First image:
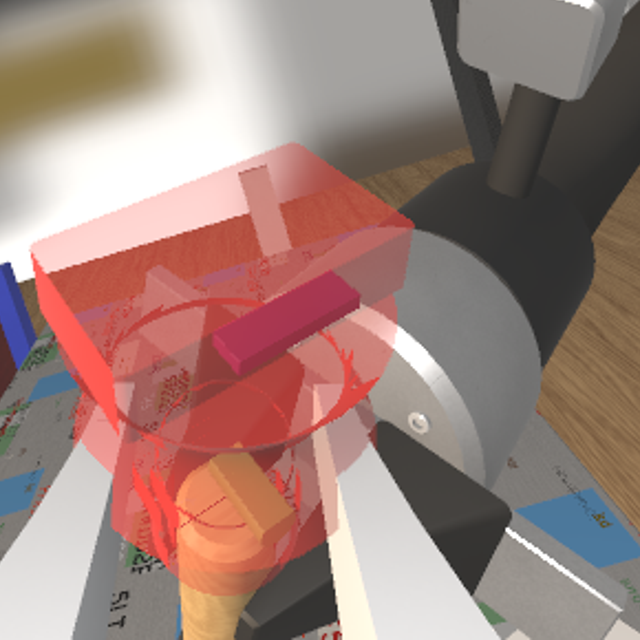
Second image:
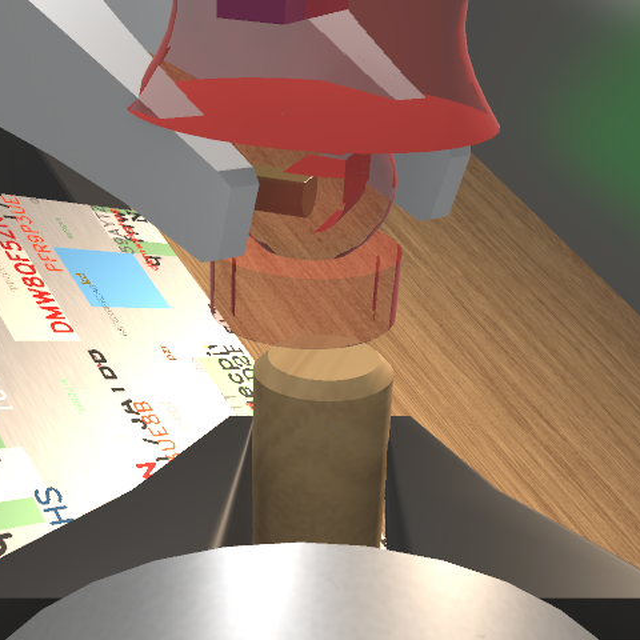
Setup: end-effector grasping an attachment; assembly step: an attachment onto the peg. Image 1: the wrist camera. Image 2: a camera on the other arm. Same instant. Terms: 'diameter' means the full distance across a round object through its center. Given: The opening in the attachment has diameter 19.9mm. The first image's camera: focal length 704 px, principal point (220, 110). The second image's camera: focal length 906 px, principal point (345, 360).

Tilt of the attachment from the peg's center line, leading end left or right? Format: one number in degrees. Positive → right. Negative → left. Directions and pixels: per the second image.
-1
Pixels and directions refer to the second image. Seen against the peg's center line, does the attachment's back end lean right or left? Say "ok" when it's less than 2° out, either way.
ok
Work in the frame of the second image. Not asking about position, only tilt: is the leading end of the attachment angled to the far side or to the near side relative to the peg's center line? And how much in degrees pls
2° to the far side
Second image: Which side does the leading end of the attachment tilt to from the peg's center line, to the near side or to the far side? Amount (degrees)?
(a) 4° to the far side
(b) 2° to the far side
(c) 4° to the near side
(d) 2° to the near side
b
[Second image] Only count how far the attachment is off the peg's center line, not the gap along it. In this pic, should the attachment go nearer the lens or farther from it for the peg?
Nearer
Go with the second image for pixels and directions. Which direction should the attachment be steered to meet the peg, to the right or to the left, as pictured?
It should be steered to the right.
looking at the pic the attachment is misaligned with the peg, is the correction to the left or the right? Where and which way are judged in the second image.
to the right
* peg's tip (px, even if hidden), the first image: (227, 501)
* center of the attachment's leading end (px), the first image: (224, 517)
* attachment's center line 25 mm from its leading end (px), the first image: (225, 424)
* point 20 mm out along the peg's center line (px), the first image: (227, 435)
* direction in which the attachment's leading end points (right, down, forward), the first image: [0.00, 0.87, 0.50]
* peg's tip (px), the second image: (324, 356)
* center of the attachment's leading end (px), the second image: (303, 310)
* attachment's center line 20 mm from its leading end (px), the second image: (311, 167)
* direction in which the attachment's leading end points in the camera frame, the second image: [-0.07, 0.90, 0.43]
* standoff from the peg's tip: 4.8 mm
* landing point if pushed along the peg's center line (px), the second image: (302, 342)
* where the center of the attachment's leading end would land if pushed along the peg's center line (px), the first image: (224, 531)
